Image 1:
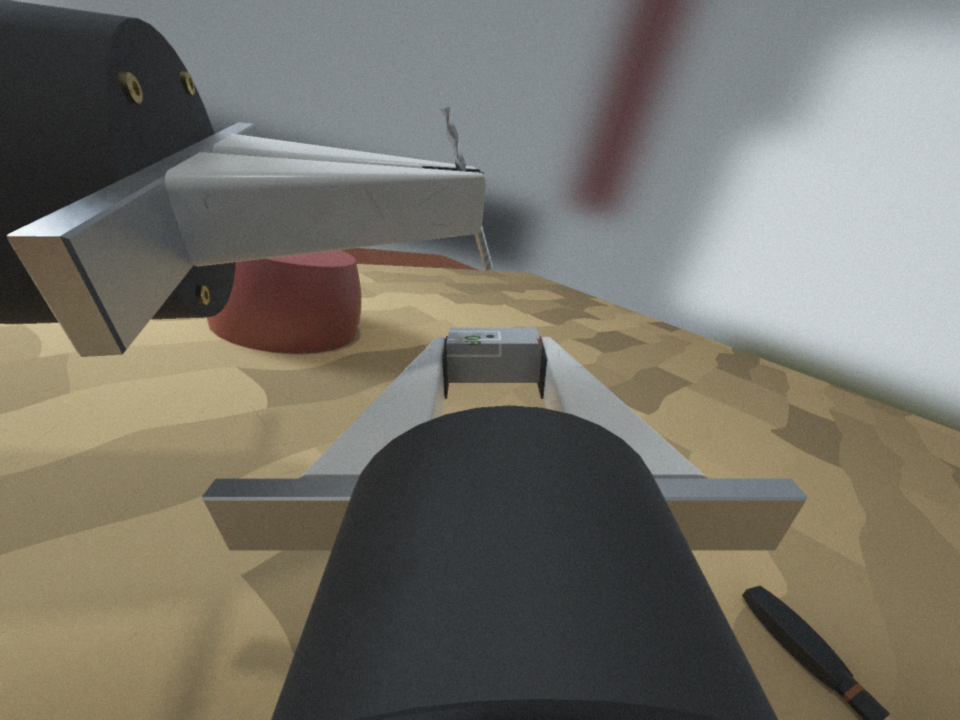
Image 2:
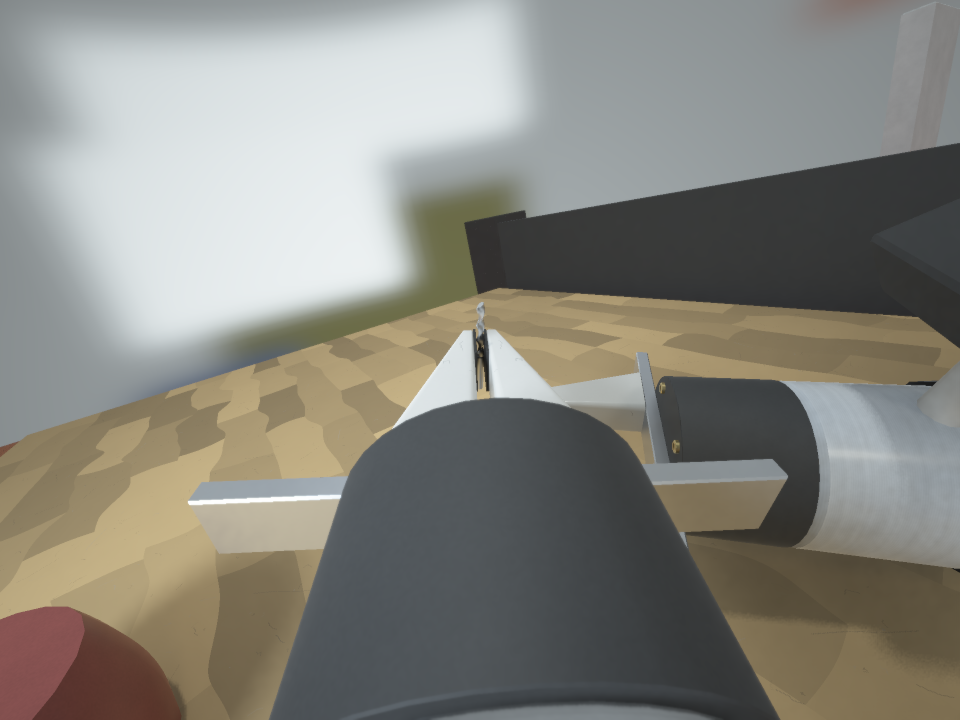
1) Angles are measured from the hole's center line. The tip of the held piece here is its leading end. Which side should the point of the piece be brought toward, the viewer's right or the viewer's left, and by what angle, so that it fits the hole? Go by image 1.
The viewer's left, 14°
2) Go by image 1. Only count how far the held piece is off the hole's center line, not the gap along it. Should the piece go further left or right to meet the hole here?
right
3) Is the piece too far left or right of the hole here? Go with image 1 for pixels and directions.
left
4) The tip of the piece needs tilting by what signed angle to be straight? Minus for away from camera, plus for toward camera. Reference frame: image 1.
+16°
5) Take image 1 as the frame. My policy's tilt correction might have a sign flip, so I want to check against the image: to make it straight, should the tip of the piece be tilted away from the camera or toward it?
The tip should be tilted toward the camera.
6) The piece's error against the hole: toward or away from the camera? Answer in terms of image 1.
Away
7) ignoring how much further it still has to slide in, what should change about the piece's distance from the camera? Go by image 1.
make it closer
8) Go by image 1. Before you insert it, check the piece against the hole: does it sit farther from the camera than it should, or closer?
Farther
